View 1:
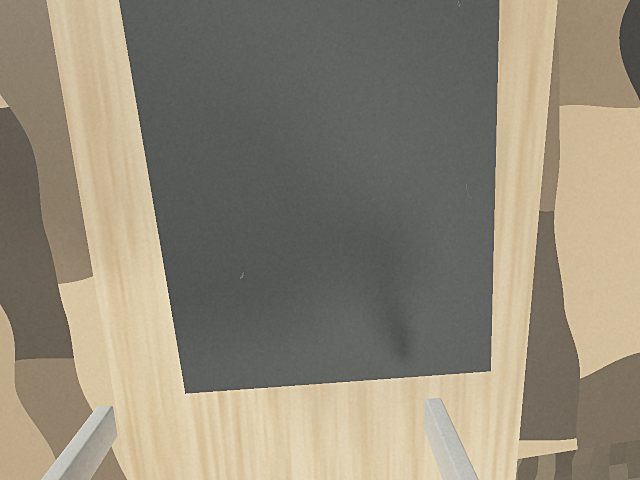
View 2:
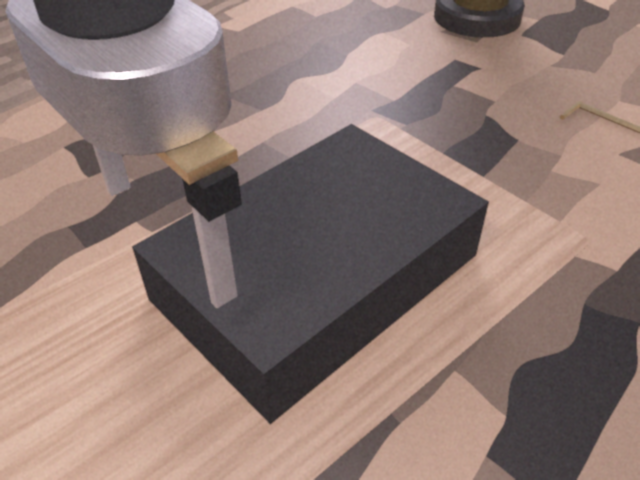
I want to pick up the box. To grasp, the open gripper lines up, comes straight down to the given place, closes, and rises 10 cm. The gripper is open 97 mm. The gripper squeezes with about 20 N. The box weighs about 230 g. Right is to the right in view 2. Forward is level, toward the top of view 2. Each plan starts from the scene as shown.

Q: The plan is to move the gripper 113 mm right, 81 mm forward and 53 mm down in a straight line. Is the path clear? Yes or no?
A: No

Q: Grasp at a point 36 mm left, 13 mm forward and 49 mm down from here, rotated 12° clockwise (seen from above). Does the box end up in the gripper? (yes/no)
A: no

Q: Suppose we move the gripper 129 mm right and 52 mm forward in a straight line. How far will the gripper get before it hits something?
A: All the way
